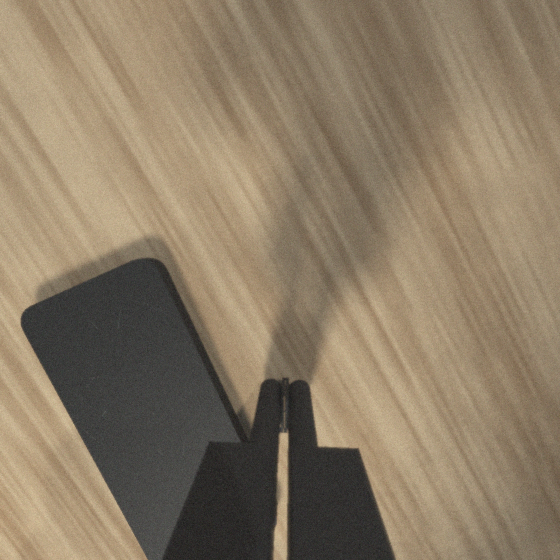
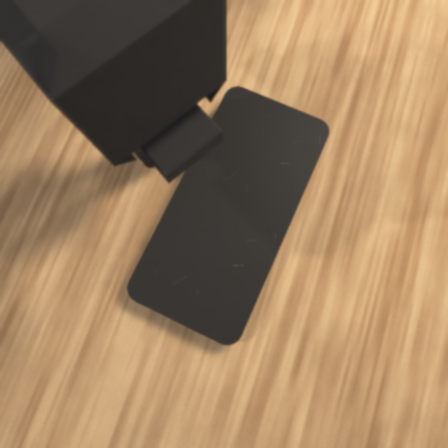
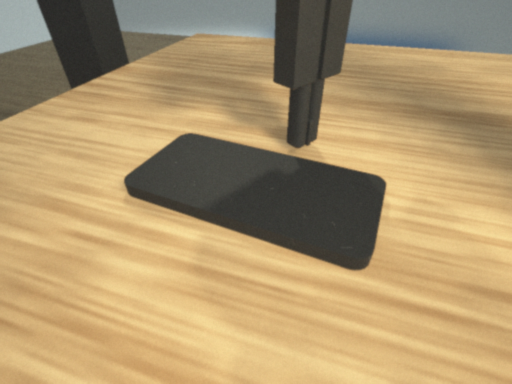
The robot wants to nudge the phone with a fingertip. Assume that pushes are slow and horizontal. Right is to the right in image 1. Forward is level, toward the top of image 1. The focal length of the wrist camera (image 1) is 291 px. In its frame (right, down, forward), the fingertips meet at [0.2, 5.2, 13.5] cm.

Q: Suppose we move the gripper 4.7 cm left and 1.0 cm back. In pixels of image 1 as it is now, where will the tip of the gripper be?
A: [185, 410]

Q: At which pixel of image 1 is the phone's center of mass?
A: [157, 419]

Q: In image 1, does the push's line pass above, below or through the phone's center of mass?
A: Through it

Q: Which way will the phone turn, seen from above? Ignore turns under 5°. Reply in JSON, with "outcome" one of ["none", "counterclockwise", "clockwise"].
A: {"outcome": "none"}

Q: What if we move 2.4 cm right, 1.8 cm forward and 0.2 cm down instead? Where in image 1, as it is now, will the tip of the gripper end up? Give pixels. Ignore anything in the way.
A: [336, 354]

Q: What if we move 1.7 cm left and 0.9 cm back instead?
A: [248, 409]

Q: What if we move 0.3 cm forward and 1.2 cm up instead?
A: [284, 398]

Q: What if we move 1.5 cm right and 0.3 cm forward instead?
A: [317, 386]
